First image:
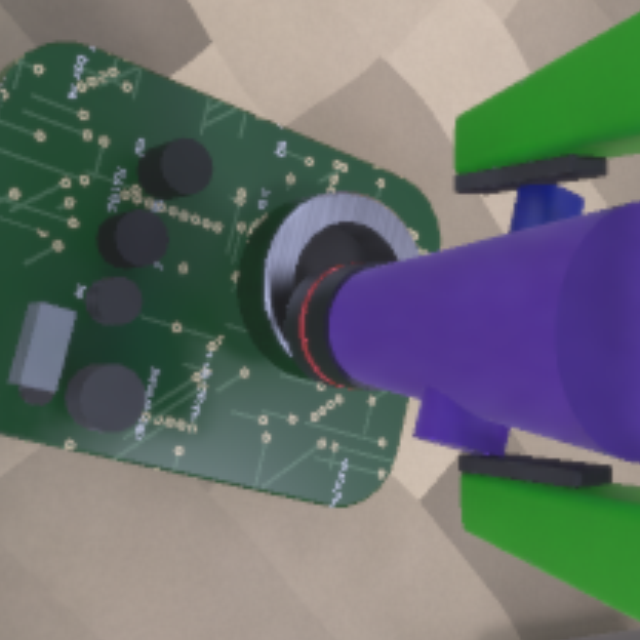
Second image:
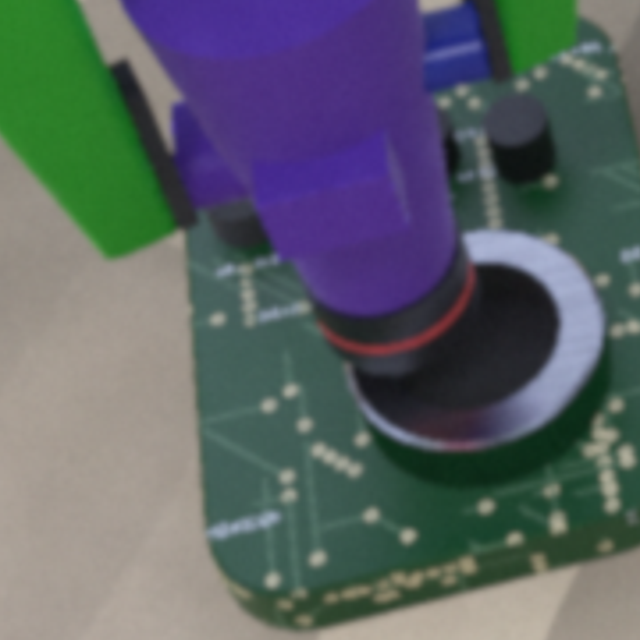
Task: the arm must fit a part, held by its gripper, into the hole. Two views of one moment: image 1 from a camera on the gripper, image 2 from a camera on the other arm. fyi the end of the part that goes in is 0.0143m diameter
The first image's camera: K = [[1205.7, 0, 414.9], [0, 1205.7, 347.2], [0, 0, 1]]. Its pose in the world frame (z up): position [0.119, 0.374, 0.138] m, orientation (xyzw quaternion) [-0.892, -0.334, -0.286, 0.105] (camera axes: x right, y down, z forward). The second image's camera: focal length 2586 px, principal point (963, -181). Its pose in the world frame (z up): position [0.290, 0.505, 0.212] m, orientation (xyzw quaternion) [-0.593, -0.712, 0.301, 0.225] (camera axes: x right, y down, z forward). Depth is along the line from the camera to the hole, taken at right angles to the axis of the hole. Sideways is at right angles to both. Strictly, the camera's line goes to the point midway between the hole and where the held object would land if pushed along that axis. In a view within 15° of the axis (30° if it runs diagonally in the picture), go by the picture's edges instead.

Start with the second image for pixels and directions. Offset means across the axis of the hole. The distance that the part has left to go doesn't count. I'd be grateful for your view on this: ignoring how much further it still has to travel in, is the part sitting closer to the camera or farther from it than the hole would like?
farther
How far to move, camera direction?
3.3 mm toward the camera.
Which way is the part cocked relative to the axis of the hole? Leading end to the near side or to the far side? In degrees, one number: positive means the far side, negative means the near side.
0
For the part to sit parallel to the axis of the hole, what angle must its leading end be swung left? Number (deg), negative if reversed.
1
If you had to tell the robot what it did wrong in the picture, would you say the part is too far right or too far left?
I'd say it's too far left.
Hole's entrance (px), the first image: (350, 286)
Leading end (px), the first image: (335, 325)
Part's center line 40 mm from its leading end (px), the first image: (569, 330)
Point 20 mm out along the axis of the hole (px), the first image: (450, 279)
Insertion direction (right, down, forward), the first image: [-0.58, 0.00, 0.81]
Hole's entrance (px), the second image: (473, 333)
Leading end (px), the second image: (401, 307)
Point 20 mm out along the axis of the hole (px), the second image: (433, 204)
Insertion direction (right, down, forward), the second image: [0.04, 0.70, 0.72]
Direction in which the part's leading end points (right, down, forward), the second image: [0.05, 0.69, 0.72]
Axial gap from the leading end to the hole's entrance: 2.9 mm
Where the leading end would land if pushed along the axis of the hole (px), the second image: (407, 326)
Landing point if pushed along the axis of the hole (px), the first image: (322, 326)
